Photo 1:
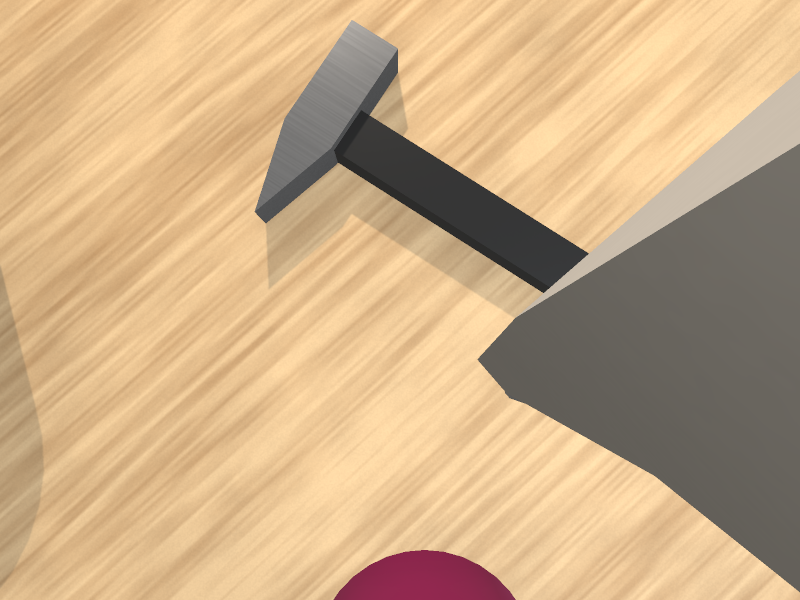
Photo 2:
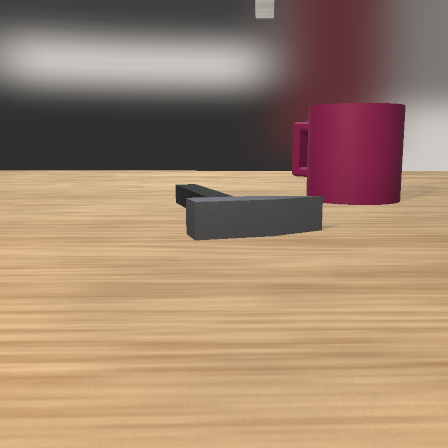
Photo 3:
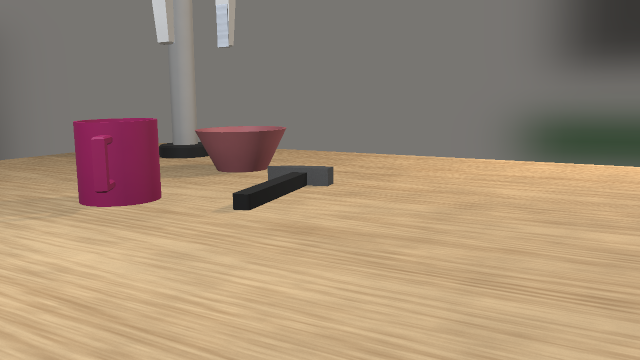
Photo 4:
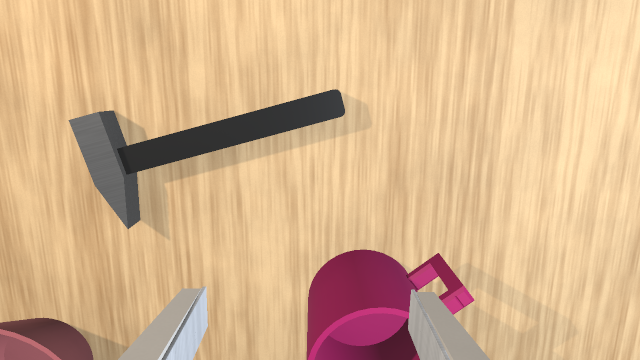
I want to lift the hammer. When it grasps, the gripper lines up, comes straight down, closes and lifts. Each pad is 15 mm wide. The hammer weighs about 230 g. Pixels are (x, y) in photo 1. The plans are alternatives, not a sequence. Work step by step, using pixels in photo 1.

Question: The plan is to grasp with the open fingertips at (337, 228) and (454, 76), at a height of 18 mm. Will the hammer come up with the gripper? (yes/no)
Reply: Way in: clear.
Between the pads: nothing. They close 3 mm short of it.
Answer: no

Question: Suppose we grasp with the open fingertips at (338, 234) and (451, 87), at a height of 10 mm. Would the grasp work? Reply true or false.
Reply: Way in: clear.
The fingers overlap it by 5 mm from their tips.
Width at the pads: 19 mm
Once gripped, the pads press on it head-on.
Weight: about 230 g
Center of mass: (351, 129), 21 mm horizontally from the middle of where it's gripped
The pads can hold that.
Answer: true

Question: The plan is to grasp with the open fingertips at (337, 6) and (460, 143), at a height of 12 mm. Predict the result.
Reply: Way in: clear.
The fingers overlap it by 8 mm from their tips.
Width at the pads: 21 mm
Once gripped, the pads press on it head-on.
Weight: about 230 g
Center of mass: (351, 129), 30 mm horizontally from the middle of where it's gripped
The pads can hold that.
Answer: It's held firmly, and lifts cleanly.

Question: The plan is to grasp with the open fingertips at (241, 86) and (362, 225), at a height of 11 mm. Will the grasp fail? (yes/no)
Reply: Way in: clear.
The fingers overlap it by 10 mm from their tips.
Width at the pads: 20 mm
Once gripped, the pads press on it about 10° from head-on.
Weight: about 230 g
Center of mass: (351, 129), 22 mm horizontally from the middle of where it's gripped
The pads can hold that.
Answer: no

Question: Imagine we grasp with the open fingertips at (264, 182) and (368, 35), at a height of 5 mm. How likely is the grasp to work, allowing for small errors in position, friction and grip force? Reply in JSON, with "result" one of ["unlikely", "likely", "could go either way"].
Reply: Way in: a finger hits the hammer at (272, 182).
Answer: {"result": "unlikely"}

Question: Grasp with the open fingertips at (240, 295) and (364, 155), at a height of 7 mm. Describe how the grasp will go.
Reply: Way in: a finger hits the hammer at (380, 159).
Answer: A finger hits the hammer on the way in.

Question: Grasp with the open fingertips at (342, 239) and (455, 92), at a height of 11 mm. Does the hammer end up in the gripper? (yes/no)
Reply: Way in: clear.
The fingers overlap it by 5 mm from their tips.
Width at the pads: 19 mm
Once gripped, the pads press on it head-on.
Weight: about 230 g
Center of mass: (351, 129), 23 mm horizontally from the middle of where it's gripped
The pads can hold that.
Answer: yes

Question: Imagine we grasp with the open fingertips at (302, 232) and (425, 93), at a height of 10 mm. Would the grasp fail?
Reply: Way in: clear.
The fingers overlap it by 5 mm from their tips.
Width at the pads: 18 mm
Once gripped, the pads press on it head-on.
Weight: about 230 g
Center of mass: (351, 129), 12 mm horizontally from the middle of where it's gripped
The pads can hold that.
Answer: No.
